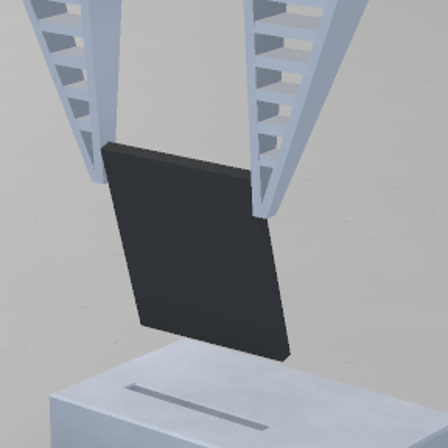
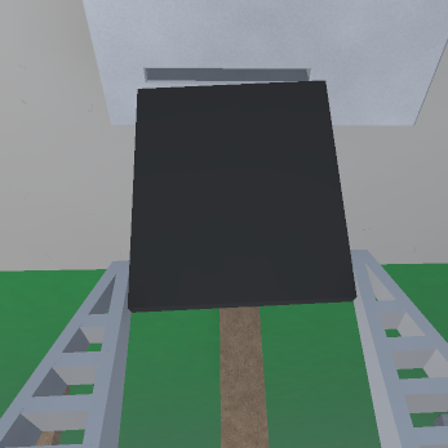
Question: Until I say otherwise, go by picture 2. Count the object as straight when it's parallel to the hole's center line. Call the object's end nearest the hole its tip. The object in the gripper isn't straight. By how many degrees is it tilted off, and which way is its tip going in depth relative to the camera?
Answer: 17.1°, tip toward the camera

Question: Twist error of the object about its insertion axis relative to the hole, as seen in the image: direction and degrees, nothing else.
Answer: counterclockwise 3.2°

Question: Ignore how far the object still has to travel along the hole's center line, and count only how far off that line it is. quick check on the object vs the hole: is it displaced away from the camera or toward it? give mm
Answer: toward the camera, 9 mm

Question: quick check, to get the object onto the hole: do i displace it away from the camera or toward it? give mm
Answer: away from the camera, 9 mm

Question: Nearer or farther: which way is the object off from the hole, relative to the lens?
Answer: Nearer

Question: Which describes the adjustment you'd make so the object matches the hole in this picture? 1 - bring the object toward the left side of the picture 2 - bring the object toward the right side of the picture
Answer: 1

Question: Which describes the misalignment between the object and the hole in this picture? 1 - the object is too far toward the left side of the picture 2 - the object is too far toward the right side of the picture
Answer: 2
